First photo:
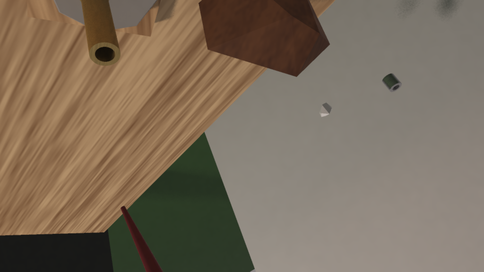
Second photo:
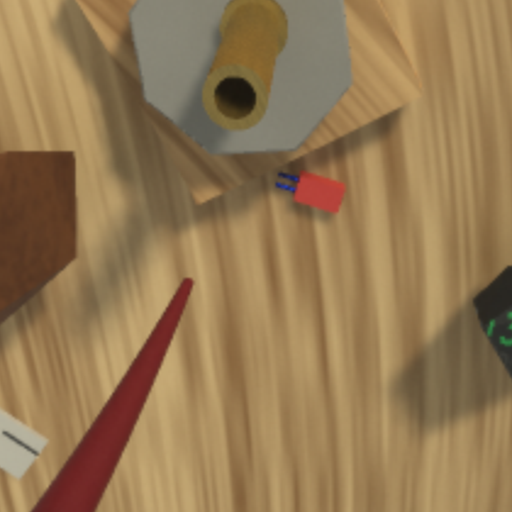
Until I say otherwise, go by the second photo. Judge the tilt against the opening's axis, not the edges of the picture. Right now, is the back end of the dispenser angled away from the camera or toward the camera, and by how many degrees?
Away from the camera, 13 degrees
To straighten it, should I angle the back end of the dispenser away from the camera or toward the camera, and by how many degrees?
Toward the camera, 13 degrees
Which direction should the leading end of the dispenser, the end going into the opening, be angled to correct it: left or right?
left
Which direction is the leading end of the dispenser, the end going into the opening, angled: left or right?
right
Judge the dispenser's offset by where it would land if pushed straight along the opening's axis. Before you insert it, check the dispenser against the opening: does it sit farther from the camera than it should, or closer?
Closer
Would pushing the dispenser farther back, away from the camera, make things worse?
No
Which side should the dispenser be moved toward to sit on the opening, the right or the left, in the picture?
left
